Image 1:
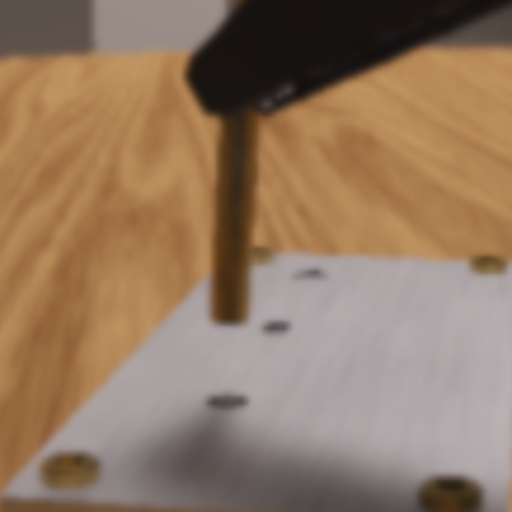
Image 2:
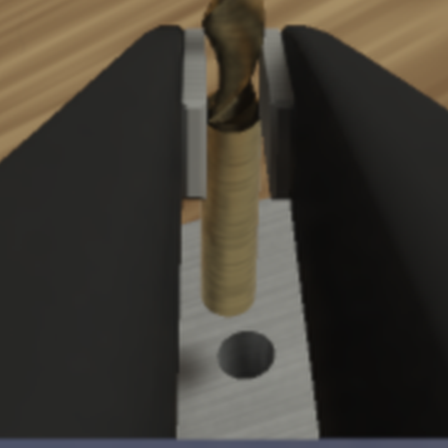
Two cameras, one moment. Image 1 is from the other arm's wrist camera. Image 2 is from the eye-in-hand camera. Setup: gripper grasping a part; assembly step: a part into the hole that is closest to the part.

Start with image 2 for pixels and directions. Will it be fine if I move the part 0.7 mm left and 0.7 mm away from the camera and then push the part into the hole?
No. That move goes the wrong way. Tilt the part's tail end 6° left and 2° away from the camera, pivoting on its bottom. Shift the part 0.7 mm right and 0.7 mm away from the camera. Then push it straight in.
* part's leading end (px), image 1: (228, 323)
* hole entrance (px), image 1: (227, 401)
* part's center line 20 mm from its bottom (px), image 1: (238, 145)
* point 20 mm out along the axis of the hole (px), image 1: (223, 230)
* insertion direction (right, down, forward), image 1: [0.04, 0.91, 0.41]
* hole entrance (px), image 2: (246, 355)
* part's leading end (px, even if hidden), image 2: (228, 297)
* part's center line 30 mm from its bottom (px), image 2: (232, 55)
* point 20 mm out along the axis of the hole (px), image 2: (222, 210)
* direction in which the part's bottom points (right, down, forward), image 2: [0.00, 0.69, 0.72]
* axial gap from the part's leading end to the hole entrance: 9.5 mm
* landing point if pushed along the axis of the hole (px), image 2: (239, 362)
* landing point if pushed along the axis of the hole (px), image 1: (230, 404)
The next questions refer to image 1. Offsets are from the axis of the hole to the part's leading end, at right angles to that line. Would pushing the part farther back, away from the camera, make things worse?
No
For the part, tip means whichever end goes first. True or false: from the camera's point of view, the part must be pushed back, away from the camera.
True
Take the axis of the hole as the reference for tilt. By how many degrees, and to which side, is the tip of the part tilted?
4° to the left
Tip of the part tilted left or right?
Left
